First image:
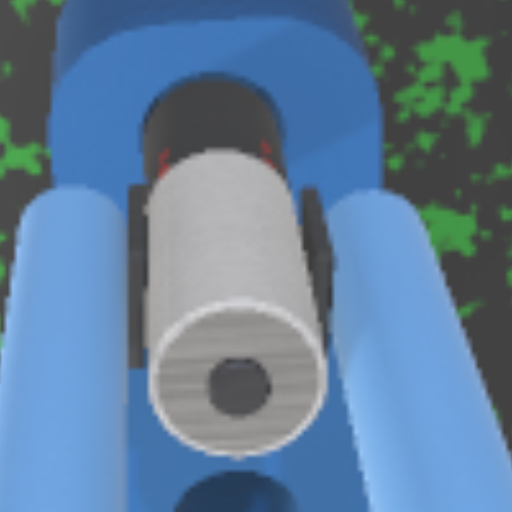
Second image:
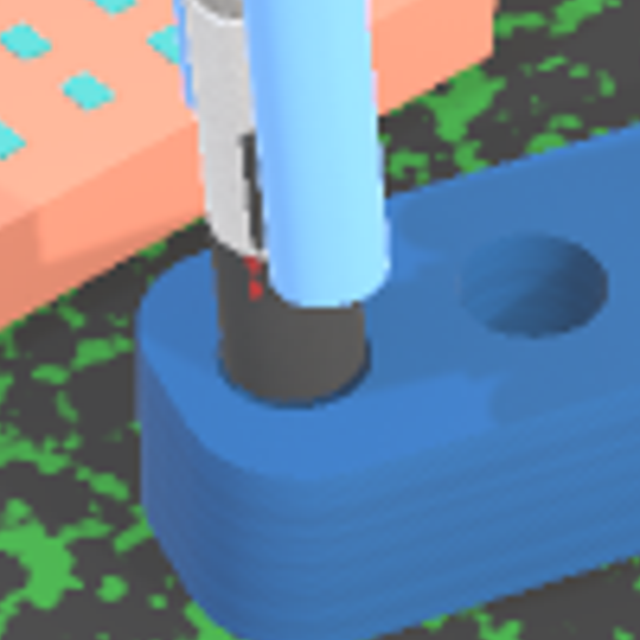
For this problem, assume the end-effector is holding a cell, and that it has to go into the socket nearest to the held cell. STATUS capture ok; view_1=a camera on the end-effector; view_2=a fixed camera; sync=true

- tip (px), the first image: (211, 140)
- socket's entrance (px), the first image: (212, 138)
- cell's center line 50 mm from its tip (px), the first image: (238, 382)
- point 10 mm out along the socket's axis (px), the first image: (217, 182)
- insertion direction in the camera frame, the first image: [-0.02, -0.45, 0.89]
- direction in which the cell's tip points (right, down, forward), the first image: [-0.01, -0.39, 0.92]
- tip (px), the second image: (294, 353)
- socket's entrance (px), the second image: (293, 356)
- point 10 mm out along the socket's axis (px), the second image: (293, 281)
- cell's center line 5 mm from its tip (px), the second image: (290, 317)
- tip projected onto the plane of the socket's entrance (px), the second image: (294, 357)
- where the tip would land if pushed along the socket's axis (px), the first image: (210, 138)
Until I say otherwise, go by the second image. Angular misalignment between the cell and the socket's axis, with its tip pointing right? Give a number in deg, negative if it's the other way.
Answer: +4
